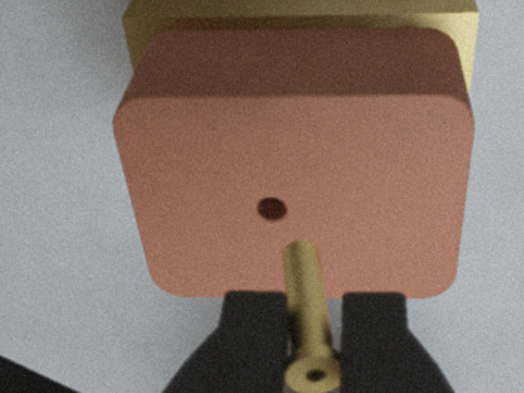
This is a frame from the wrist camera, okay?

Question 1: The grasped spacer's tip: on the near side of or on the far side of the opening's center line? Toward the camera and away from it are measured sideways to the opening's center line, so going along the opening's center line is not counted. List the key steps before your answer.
Tip at (300, 253), opening at (271, 210)
Gap along the axis ≈ 36.2 mm
Pushed straight in, it lands at (311, 133)
Its miss has a component of 81.1 px to the near side
Scale that way ≈ 3.84 px/mm
Offset = 81.1 / 3.84 = 21.1 mm
Answer: Near side
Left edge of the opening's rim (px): (256, 208)
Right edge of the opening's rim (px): (286, 211)
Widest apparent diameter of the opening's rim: 30 px
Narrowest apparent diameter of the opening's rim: 23 px
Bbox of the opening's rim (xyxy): [256, 198, 286, 221]
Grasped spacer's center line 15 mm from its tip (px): (309, 322)
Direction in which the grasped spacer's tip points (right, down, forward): [-0.10, -0.66, 0.74]
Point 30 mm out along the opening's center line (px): (257, 309)
